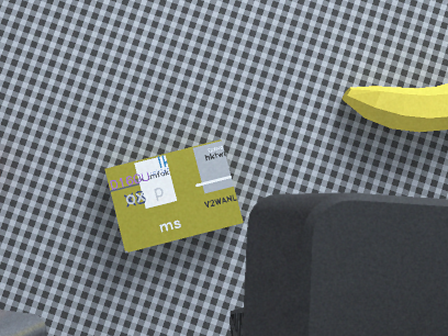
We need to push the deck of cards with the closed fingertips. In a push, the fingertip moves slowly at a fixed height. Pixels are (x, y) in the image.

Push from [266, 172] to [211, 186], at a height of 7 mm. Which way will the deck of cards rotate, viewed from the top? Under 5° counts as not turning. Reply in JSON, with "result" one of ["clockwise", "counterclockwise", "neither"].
{"result": "neither"}
